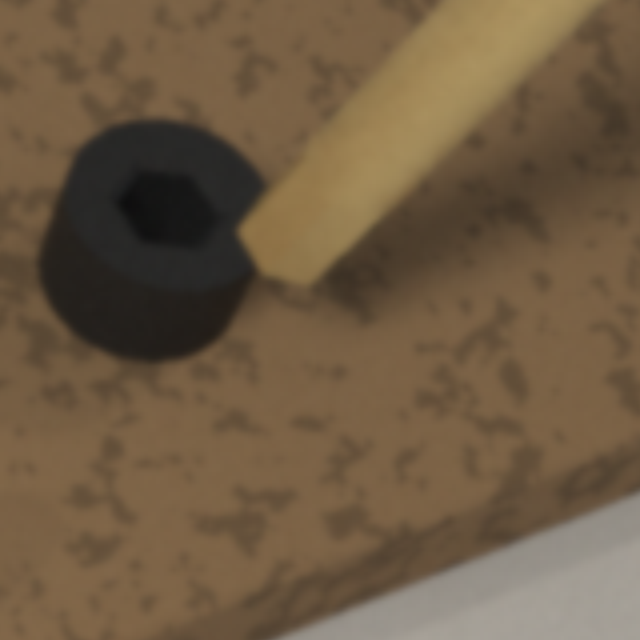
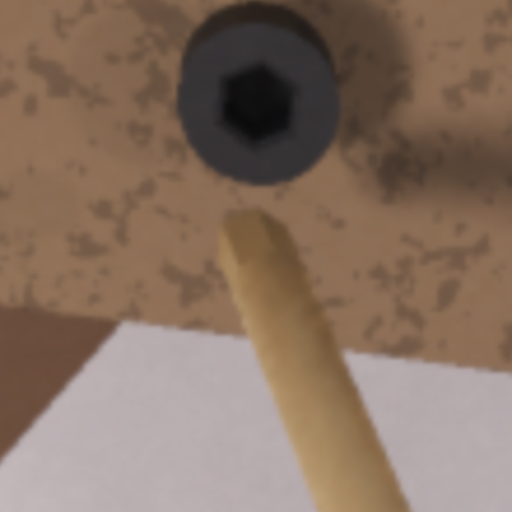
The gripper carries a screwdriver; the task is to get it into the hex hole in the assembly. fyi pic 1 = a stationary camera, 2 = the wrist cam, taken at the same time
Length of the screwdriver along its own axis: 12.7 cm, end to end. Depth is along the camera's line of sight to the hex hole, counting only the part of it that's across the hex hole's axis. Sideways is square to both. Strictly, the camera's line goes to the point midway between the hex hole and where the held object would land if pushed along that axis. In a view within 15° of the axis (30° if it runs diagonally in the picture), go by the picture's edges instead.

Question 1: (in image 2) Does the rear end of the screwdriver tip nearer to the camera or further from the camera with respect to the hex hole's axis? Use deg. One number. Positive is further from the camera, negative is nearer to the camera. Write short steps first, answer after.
Leading end at [251, 239]
30 mm back along its center line: [314, 392]
If it were straight, that would be at [252, 342]
The difference has a component of 53.4 px further from the camera
At about 10.84 px/mm, that's 53.4 / 10.84 = 4.9 mm
Its rear end leans asin(4.9 / 30) = 9° that way, so its leading end points nearer to the camera
Final answer: +9

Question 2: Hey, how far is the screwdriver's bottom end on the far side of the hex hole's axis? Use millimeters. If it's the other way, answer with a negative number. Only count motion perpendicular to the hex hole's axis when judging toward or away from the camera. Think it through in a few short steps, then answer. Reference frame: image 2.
Image 2: leading end at [251, 239], hex hole at [258, 106]
Image 1: leading end at [280, 245], hex hole at [169, 202]
Let g be the gap along the axis, d the offset away from image 2's camera, and s the offset to the right in image 2
s ≈ -1.0 mm
In image 2 it looks 12.4 mm out along the axis: 0.25 g + 0.97 d + 0.01 s = 12.4
In image 1 it looks 0.1 mm out along the axis: 0.62 g - 0.43 d + 0.65 s = 0.1
Solving: g = 8.6 mm, d = 10.6 mm
Final answer: +10.6

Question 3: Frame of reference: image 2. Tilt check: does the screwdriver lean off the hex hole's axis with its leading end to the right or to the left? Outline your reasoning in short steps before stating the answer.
Leading end at [251, 239]
30 mm back along its center line: [314, 392]
If it were straight, that would be at [252, 342]
The difference has a component of 62.0 px to the right
At about 11.43 px/mm, that's 62.0 / 11.43 = 5.4 mm
Its rear end leans asin(5.4 / 30) = 10° that way, so its leading end points to the left
Final answer: Left
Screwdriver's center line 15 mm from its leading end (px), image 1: [391, 133]
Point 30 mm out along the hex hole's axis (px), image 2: [261, 194]
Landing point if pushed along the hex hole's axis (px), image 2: [250, 213]
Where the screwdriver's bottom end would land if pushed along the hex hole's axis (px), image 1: [249, 312]
